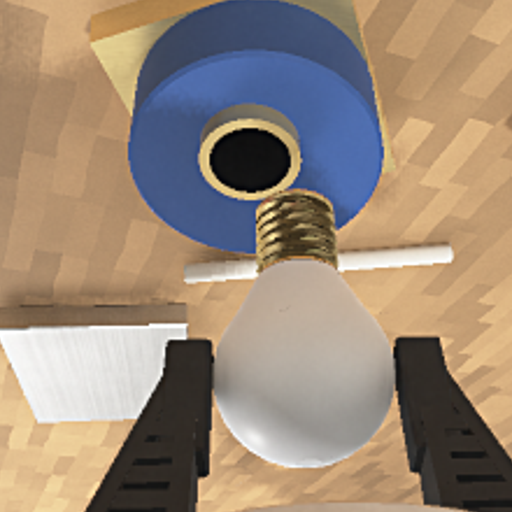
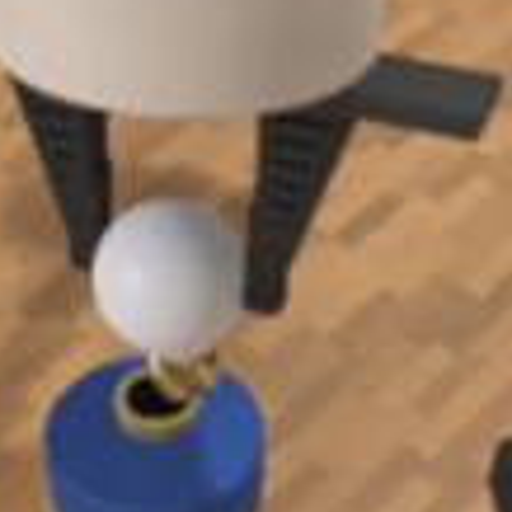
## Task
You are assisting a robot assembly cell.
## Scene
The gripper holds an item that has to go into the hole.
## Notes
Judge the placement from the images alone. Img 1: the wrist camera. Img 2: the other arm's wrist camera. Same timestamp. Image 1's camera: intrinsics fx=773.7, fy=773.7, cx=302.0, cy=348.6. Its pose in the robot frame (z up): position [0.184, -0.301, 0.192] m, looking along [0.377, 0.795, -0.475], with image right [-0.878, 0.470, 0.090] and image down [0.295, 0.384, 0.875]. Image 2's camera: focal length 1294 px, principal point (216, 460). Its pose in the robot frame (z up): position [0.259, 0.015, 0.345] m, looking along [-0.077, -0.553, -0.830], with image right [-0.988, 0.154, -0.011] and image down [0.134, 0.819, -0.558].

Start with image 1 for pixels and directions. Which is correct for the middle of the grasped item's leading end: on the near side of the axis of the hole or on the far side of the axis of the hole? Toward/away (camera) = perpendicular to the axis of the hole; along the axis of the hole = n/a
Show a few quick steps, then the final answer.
Image 1: leading end at (294, 211), hole at (250, 161)
Image 2: leading end at (186, 373), hole at (157, 396)
Let g be the gap along the axis, d the offset away from image 1's camera, and s the offset to the right in image 1
s ≈ 9.1 mm
In image 1 it looks 10.1 mm out along the axis: 0.64 g + 0.77 d - 0.03 s = 10.1
In image 2 it looks 5.5 mm out along the axis: 0.71 g - 0.64 d - 0.29 s = 5.5
Solving: g = 13.5 mm, d = 2.3 mm
Final answer: Far side
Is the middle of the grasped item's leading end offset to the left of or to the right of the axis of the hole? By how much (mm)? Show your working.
Leading end at (294, 211), hole at (250, 161)
Gap along the axis ≈ 13.4 mm
Pushed straight in, it lands at (292, 168)
Its miss has a component of 41.5 px right
Scale that way ≈ 4.55 px/mm
Offset = 41.5 / 4.55 = 9.1 mm
Final answer: 9.1 mm right
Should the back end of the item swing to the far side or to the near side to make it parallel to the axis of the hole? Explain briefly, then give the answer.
Leading end at (294, 211)
50 mm back along its center line: (307, 437)
If it were straight, that would be at (306, 412)
The difference has a component of 30.8 px to the far side
At about 2.92 px/mm, that's 30.8 / 2.92 = 10.5 mm
Its back end leans asin(10.5 / 50) = 12° that way, so its leading end points to the near side
Final answer: Near side
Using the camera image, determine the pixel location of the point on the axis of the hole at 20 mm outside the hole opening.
(250, 226)
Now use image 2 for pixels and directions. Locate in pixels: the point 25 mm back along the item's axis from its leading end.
(176, 312)
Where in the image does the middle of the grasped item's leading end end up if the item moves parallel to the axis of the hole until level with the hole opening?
(187, 411)
